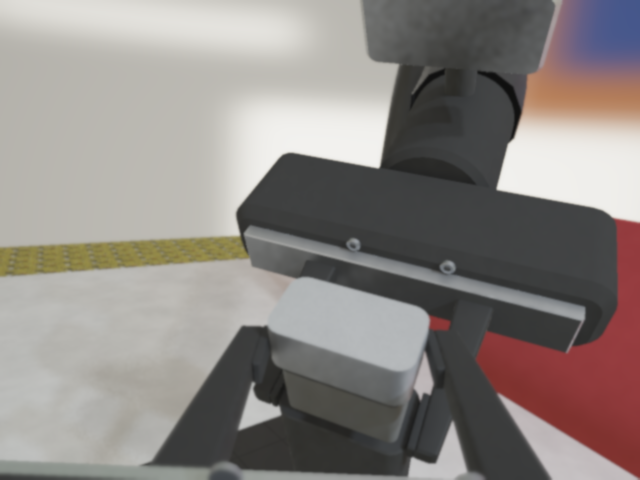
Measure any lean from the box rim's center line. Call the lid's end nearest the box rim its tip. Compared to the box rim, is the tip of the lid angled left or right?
Left.

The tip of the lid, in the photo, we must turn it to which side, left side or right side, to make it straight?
right

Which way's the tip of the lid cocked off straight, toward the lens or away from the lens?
Toward

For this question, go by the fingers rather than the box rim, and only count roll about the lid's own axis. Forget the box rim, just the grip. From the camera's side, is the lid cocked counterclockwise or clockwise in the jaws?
clockwise

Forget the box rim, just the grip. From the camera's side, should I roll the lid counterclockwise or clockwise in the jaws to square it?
counterclockwise
